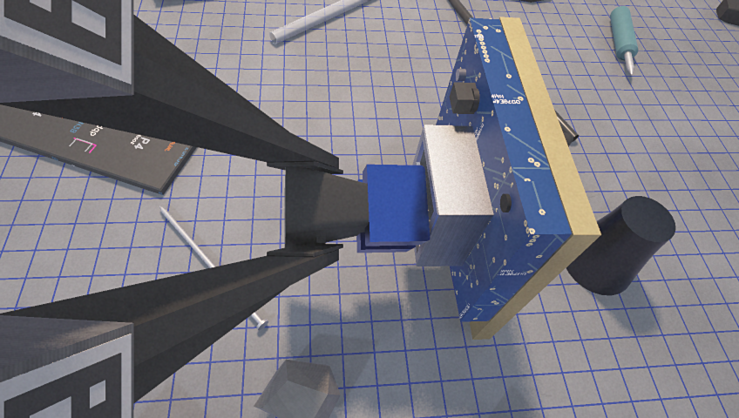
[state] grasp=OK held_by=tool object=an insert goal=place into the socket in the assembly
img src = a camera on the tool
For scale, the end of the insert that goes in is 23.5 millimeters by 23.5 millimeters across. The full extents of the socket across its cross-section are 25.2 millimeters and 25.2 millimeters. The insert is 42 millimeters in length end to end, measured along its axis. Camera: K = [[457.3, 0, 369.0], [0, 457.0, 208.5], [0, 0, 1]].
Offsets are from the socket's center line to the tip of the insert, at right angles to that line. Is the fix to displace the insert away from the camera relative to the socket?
Yes
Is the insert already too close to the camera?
Yes
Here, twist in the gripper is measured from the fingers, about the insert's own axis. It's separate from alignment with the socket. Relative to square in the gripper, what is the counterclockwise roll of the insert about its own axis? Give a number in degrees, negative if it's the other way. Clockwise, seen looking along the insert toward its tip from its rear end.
13.1
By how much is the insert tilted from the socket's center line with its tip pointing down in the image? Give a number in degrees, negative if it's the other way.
-0.1
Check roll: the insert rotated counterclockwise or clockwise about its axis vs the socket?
Clockwise
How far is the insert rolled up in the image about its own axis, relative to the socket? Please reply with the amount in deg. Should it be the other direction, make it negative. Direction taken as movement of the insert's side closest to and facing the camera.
-19.2
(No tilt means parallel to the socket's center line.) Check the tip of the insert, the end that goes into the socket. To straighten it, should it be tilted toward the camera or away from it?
Toward the camera
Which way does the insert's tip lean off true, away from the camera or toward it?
Away
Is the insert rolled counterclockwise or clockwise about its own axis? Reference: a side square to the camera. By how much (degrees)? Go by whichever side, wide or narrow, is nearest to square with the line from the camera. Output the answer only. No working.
Counterclockwise, 12.9 deg
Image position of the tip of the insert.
(416, 211)
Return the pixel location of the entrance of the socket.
(419, 198)
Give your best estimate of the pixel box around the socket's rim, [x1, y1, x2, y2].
[410, 145, 431, 248]
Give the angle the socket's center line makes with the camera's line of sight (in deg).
77.3 deg
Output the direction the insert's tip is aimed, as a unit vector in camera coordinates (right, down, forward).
[0.98, 0.00, 0.19]
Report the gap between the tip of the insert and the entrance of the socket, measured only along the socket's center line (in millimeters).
1.5 mm
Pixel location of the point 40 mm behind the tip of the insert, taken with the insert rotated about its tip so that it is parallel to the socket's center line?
(292, 211)
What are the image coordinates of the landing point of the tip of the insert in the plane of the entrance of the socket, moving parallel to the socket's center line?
(421, 211)
